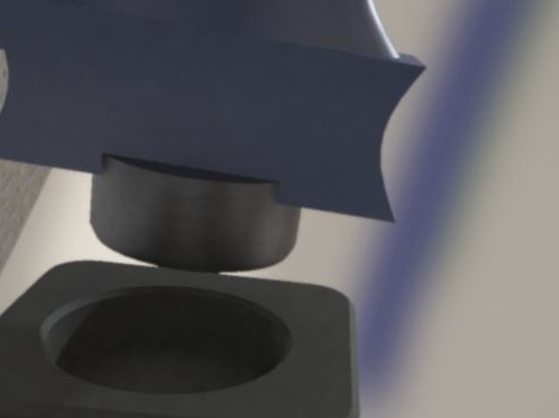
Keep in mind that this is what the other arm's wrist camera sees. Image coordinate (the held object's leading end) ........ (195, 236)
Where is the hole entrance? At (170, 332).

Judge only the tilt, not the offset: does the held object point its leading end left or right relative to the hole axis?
Left

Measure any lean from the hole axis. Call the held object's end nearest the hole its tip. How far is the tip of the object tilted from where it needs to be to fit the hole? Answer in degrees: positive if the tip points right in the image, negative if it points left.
-3°

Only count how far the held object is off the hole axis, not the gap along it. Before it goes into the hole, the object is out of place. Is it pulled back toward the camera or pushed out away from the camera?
Pushed out

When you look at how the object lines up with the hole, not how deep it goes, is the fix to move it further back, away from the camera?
No

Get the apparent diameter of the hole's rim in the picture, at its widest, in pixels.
241 px

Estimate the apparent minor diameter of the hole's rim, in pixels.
103 px

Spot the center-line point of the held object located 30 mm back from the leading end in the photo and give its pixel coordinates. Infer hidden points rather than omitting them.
(216, 37)

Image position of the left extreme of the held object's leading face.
(95, 226)

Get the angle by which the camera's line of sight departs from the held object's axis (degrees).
71°

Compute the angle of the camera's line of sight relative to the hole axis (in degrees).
64°

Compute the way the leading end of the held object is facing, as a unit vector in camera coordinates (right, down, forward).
[-0.17, 0.92, 0.34]

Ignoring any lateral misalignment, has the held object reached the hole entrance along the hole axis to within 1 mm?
No

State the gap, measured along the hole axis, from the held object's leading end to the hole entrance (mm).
11.9 mm

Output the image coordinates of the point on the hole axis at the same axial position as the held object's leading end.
(173, 256)

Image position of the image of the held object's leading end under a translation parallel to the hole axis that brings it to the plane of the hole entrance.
(191, 307)
